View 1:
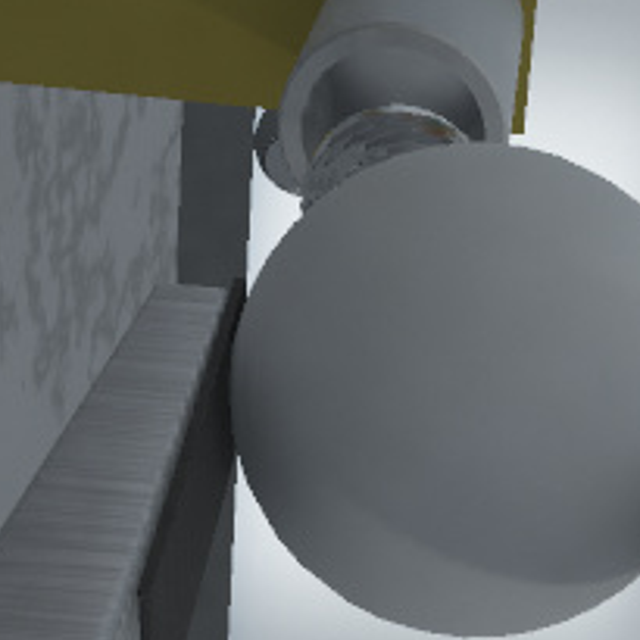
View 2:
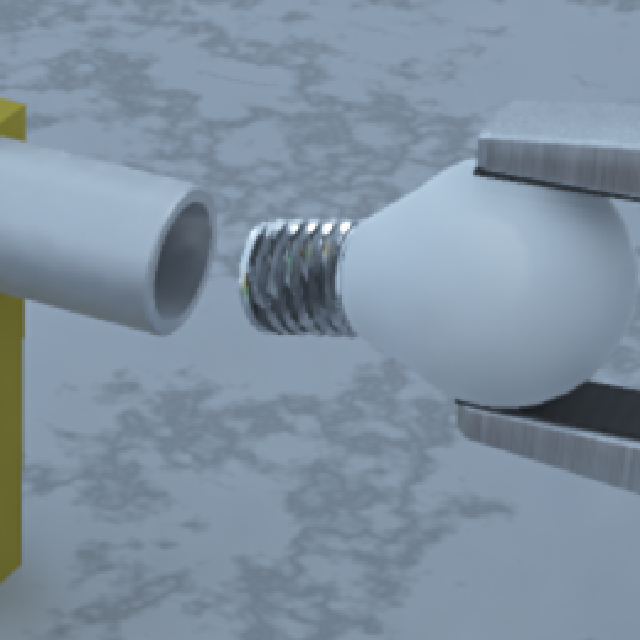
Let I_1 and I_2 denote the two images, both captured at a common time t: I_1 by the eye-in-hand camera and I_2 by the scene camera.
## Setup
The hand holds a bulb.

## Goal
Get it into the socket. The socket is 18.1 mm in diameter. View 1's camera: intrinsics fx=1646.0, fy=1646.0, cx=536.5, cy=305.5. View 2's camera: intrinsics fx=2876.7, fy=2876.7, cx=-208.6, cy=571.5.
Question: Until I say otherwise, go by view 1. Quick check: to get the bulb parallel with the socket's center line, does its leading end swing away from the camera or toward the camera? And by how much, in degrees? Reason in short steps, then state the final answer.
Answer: Leading end at (392, 189)
50 mm back along its center line: (518, 480)
If it were straight, that would be at (304, 513)
The difference has a component of 69.6 px toward the camera
At about 13.01 px/mm, that's 69.6 / 13.01 = 5.3 mm
Its rear end leans asin(5.3 / 50) = 6° that way, so its leading end points away from the camera
Final answer: toward, 6°

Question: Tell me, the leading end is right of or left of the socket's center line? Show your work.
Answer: Leading end at (392, 189), socket at (392, 135)
Gap along the axis ≈ 13.7 mm
Pushed straight in, it lands at (407, 131)
Its miss has a component of 13.5 px right
Scale that way ≈ 10.32 px/mm
Offset = 13.5 / 10.32 = 1.3 mm
Final answer: right

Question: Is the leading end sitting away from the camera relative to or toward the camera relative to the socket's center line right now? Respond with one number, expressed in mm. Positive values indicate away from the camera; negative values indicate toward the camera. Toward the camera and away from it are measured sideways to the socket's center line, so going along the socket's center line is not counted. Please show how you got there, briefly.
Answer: View 1: leading end at (392, 189), socket at (392, 135)
View 2: leading end at (266, 276), socket at (182, 261)
Let g be the gap along the axis, d the offset away from view 1's camera, and s the offset to the right in view 1
s ≈ 1.3 mm
In view 1 it looks 4.7 mm out along the axis: 0.4 g + 0.92 d - 0.01 s = 4.7
In view 2 it looks 12.2 mm out along the axis: 0.92 g + 0.37 d - 0.13 s = 12.2
Solving: g = 13.8 mm, d = -0.9 mm
Final answer: -0.9

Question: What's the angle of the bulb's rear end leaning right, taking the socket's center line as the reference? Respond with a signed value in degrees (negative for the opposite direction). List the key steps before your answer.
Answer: Leading end at (392, 189)
50 mm back along its center line: (518, 480)
If it were straight, that would be at (304, 513)
The difference has a component of 196.5 px right
At about 15.75 px/mm, that's 196.5 / 15.75 = 12.5 mm
Its rear end leans asin(12.5 / 50) = 14° that way, so its leading end points left
Final answer: 14

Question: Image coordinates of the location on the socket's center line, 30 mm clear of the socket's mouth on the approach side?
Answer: (351, 275)

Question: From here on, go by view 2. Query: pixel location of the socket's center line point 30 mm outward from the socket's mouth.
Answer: (372, 311)

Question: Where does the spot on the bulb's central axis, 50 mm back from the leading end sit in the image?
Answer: (592, 282)

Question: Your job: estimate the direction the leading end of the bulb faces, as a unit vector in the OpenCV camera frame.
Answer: [-0.76, -0.08, 0.65]

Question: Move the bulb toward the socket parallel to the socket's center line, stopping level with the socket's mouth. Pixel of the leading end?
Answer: (181, 254)

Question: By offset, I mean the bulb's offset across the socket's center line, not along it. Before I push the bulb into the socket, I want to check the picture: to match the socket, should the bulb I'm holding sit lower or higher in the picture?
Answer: lower

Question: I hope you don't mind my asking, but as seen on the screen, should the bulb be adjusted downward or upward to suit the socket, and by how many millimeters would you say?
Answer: Downward, 1.0 mm
